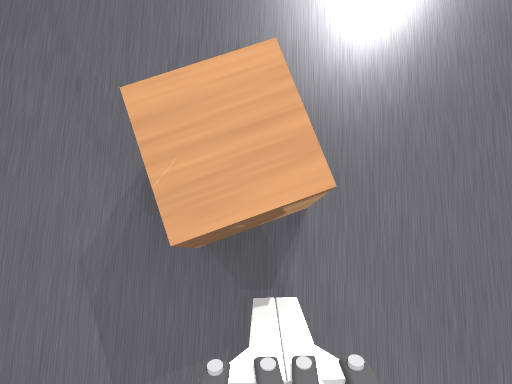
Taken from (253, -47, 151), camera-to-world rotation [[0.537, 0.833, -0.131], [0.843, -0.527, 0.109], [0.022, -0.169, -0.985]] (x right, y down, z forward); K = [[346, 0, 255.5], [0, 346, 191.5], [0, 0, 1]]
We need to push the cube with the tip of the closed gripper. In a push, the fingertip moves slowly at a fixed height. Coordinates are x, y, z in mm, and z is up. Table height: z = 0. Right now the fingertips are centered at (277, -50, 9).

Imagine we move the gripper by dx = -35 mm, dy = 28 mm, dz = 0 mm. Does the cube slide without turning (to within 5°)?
No.

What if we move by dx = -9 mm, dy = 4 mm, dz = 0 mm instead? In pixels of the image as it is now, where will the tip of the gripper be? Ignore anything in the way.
(270, 282)
